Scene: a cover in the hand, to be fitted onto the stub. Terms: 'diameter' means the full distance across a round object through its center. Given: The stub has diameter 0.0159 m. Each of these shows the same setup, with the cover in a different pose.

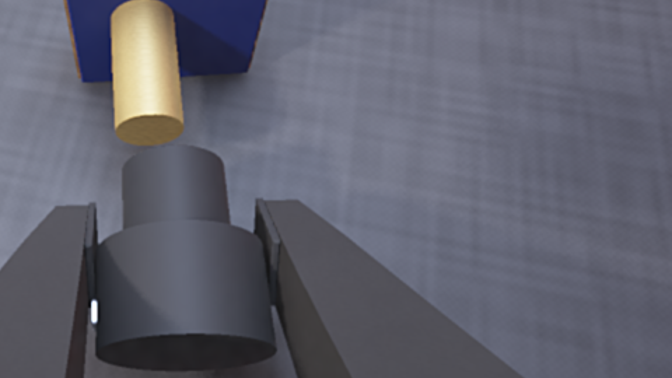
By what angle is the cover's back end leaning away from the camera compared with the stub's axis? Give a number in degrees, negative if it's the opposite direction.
-4.0

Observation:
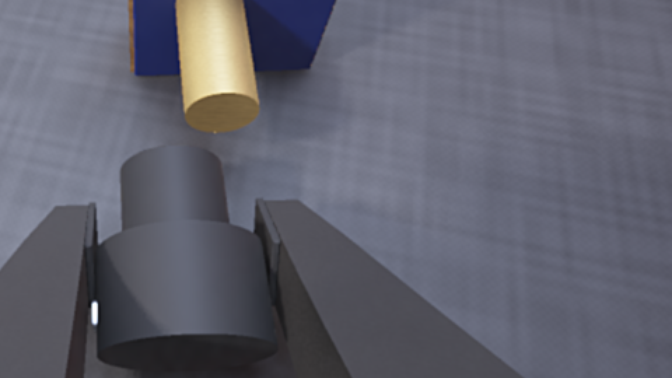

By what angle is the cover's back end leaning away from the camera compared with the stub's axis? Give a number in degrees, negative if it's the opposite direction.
0.2

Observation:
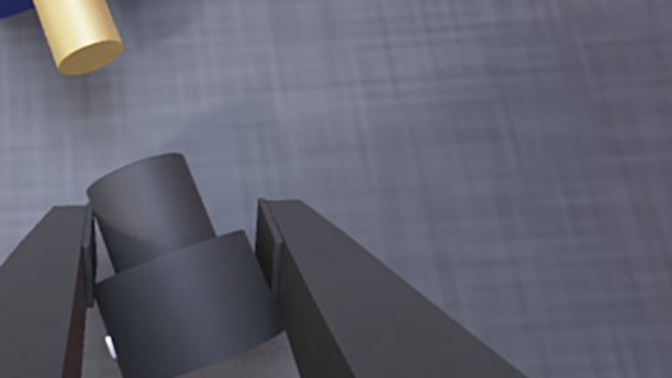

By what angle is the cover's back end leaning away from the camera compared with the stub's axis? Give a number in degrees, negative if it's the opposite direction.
0.0

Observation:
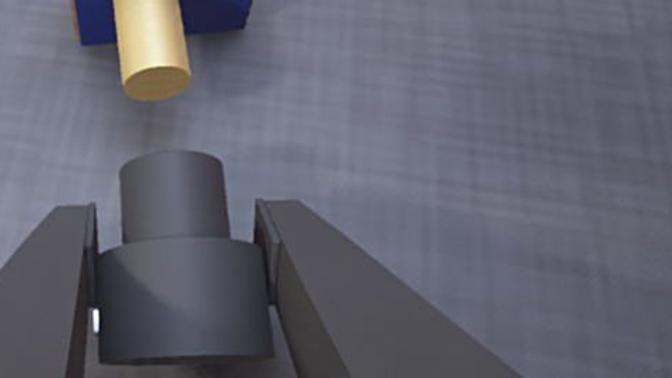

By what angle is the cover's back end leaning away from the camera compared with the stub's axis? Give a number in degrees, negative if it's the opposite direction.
2.2

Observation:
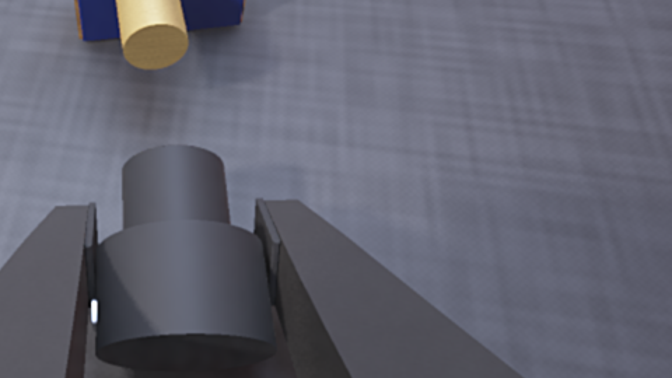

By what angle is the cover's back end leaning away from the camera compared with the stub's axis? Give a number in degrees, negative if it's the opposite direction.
3.3

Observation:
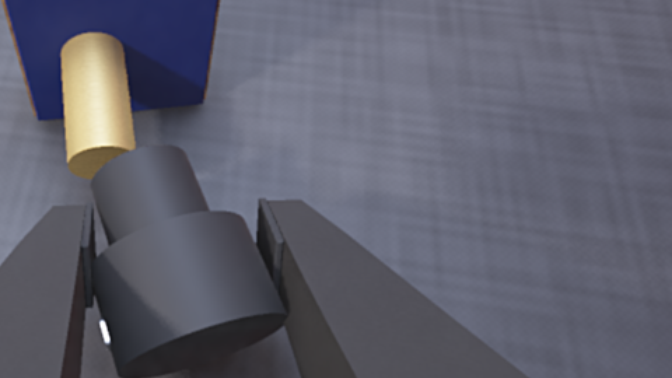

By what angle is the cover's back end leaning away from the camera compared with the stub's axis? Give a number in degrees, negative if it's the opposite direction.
0.0

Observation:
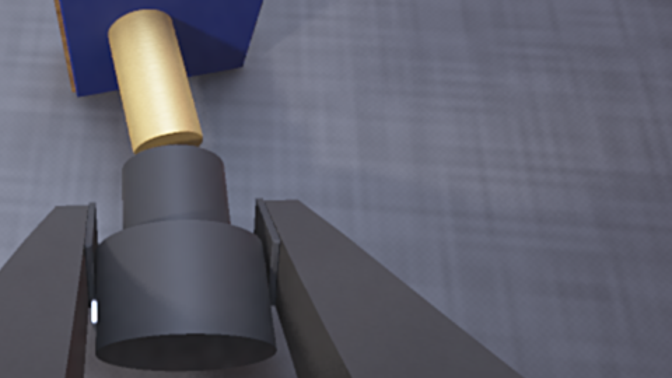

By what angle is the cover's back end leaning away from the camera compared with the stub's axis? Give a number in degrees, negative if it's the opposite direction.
-8.0

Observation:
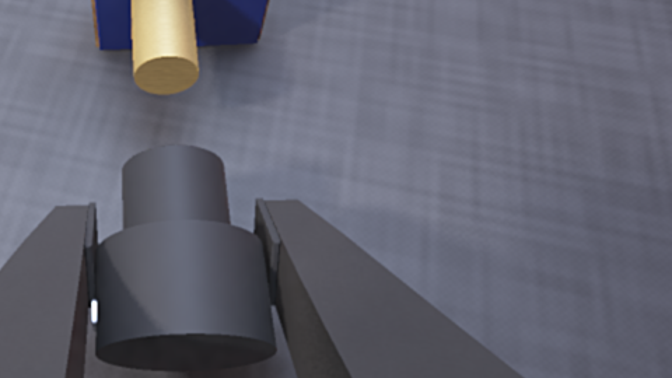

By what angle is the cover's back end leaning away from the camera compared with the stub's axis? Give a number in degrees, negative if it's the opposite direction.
0.0
